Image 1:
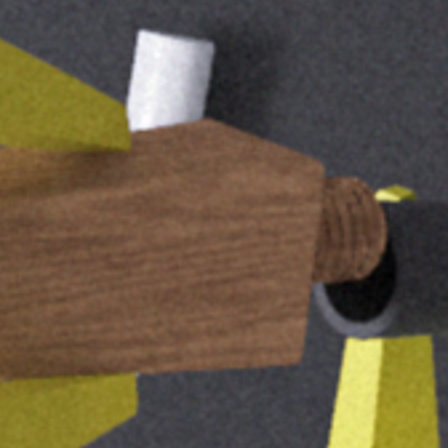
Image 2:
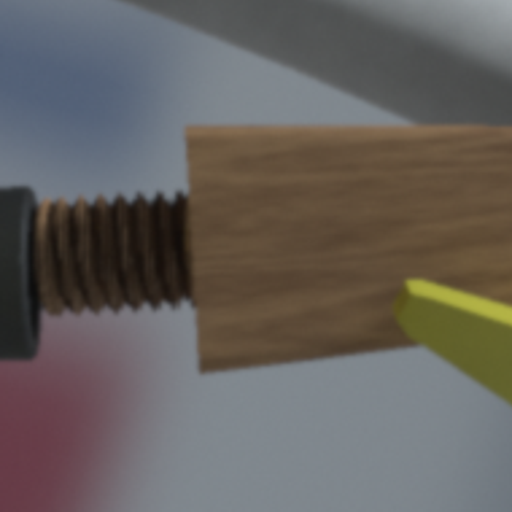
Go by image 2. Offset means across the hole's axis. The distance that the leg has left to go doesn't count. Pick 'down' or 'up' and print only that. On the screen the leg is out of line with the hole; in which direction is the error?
up
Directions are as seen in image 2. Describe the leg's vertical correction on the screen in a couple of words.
Move it down
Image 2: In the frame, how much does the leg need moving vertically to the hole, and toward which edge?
2 mm, toward the bottom edge
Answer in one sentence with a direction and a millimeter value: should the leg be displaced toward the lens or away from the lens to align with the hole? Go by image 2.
It should be displaced 6 mm toward the lens.
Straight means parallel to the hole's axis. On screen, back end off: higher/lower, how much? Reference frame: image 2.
Higher, 2°
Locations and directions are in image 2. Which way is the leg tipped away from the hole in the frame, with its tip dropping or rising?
dropping
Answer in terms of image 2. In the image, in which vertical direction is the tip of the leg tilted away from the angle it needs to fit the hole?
Down
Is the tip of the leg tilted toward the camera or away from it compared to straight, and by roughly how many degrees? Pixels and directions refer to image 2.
Away from the camera, 5°
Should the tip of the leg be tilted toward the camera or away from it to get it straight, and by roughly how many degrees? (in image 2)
Toward the camera, 5°
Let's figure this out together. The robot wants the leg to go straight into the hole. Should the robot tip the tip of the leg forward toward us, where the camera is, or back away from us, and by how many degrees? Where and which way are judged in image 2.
Forward toward us, 5 degrees.
